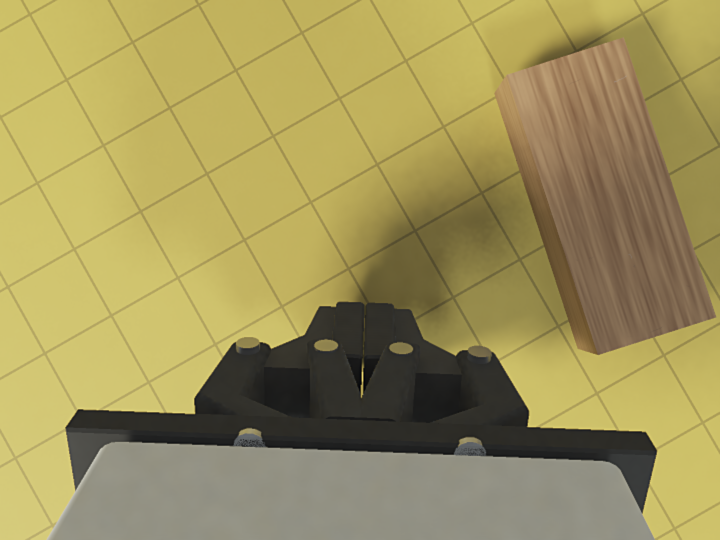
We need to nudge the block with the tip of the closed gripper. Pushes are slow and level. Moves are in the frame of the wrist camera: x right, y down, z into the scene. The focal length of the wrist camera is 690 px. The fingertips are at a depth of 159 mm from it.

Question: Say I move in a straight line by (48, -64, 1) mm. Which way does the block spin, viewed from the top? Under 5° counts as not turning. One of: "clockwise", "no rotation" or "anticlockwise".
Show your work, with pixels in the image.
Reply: The push goes from (363, 342) to (568, 66).
In the image, it goes mostly up.
The center of mass is at (599, 199).
The push's line passes left of the center of mass.
Pushing up, left of the center of mass, turns it clockwise.
Answer: clockwise

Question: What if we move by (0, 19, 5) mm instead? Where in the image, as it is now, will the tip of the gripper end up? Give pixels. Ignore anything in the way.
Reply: (363, 418)
